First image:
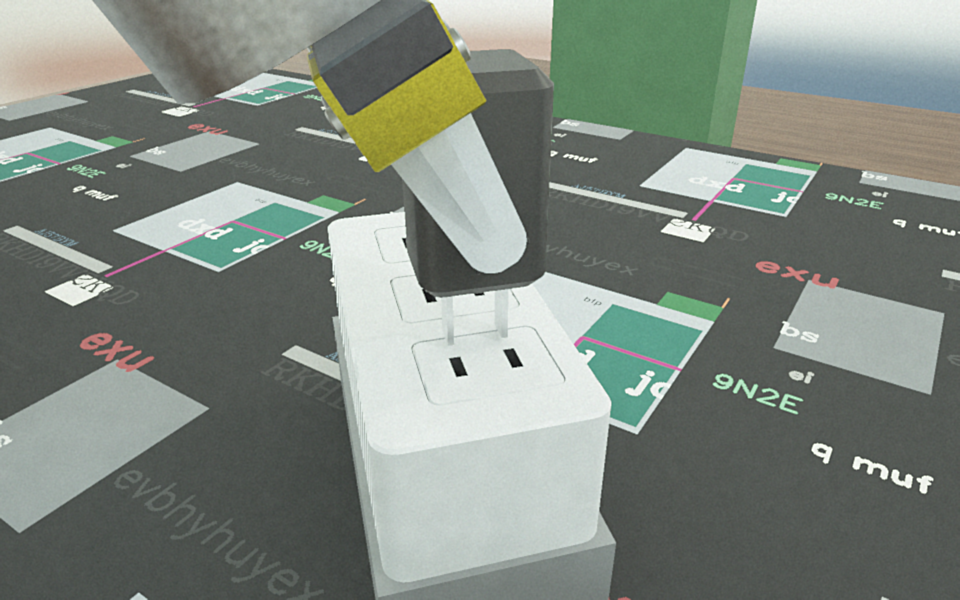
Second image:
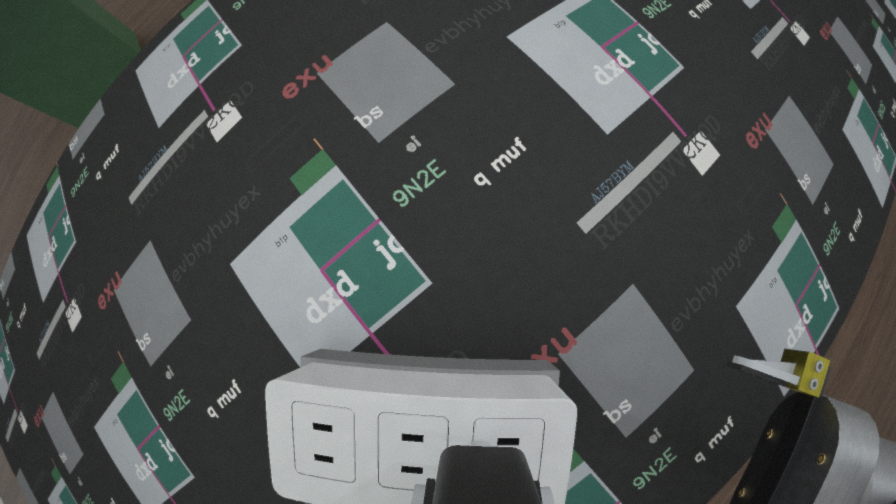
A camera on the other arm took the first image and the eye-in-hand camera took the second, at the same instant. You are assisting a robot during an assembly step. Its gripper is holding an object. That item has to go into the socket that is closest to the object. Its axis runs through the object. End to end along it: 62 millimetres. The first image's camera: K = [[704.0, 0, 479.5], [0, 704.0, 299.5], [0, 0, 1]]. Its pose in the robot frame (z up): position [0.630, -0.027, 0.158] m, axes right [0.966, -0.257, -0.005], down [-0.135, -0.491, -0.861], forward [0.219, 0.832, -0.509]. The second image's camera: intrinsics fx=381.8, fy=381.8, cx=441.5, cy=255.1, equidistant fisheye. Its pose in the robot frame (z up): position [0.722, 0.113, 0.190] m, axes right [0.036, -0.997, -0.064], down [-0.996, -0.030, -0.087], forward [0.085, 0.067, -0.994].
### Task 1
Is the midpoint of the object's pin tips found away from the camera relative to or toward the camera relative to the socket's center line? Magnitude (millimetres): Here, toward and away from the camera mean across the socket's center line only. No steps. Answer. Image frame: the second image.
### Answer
1.9 mm toward
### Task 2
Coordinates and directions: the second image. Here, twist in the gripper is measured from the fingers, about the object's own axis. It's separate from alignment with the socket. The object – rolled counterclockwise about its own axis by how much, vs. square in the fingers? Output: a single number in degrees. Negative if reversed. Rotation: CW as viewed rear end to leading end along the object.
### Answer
-0.9
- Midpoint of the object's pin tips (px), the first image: x=474, y=335
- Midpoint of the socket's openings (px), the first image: x=485, y=362
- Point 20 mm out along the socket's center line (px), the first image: x=485, y=284
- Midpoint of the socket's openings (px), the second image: x=506, y=458
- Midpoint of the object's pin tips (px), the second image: x=478, y=459
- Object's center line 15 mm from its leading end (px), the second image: x=480, y=479
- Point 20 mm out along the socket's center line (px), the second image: x=513, y=485
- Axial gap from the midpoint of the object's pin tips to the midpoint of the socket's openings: 1.0 mm
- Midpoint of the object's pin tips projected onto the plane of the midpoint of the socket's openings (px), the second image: x=478, y=457
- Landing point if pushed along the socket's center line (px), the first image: x=474, y=339
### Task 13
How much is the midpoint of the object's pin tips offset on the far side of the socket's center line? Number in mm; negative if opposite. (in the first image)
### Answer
9.3
